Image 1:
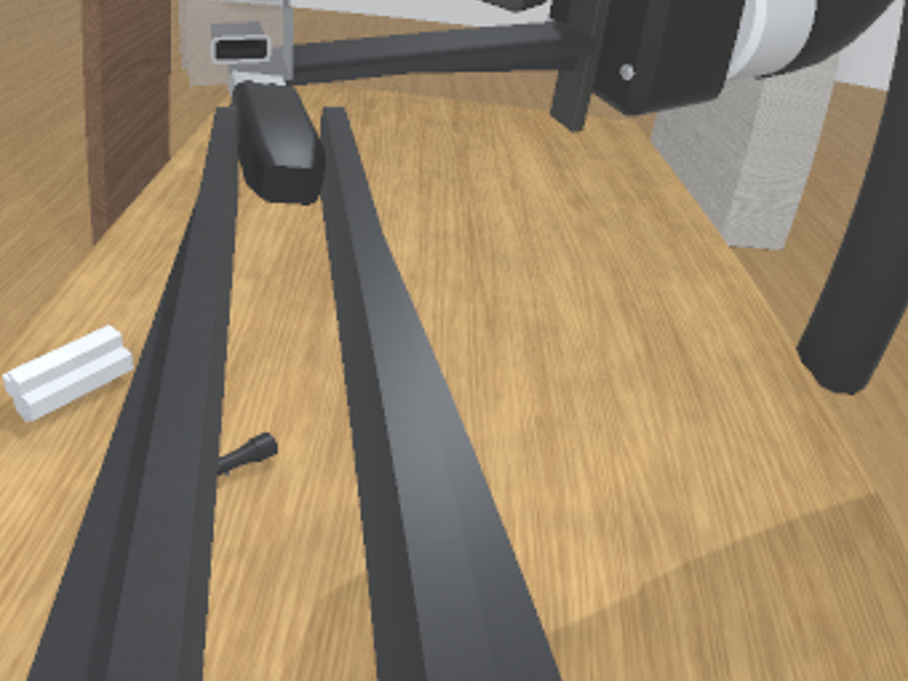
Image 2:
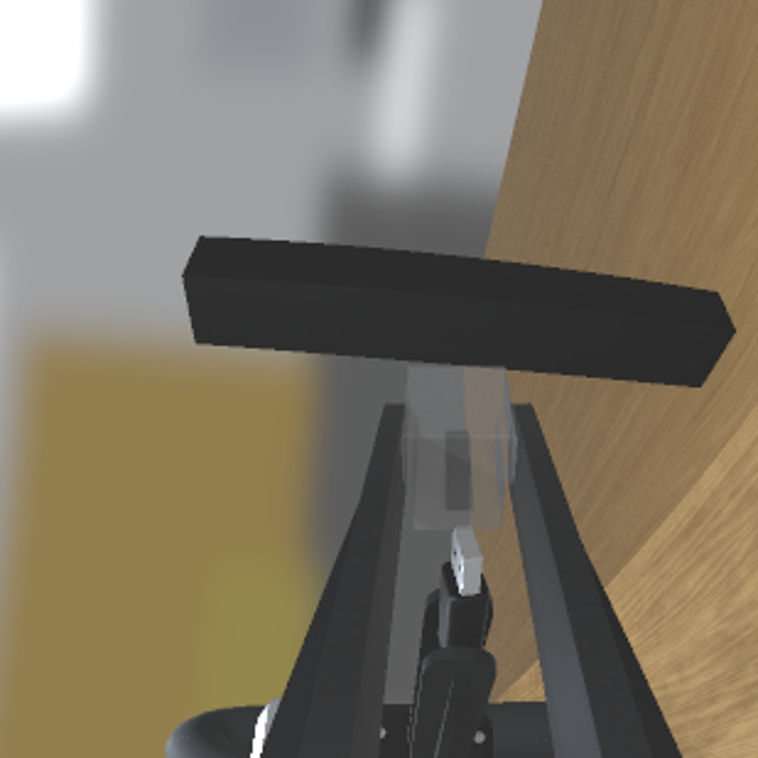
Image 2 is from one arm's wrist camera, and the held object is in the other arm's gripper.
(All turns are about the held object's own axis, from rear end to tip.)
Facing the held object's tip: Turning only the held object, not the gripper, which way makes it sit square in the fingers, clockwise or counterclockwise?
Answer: Clockwise
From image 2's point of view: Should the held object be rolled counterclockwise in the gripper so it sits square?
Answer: No
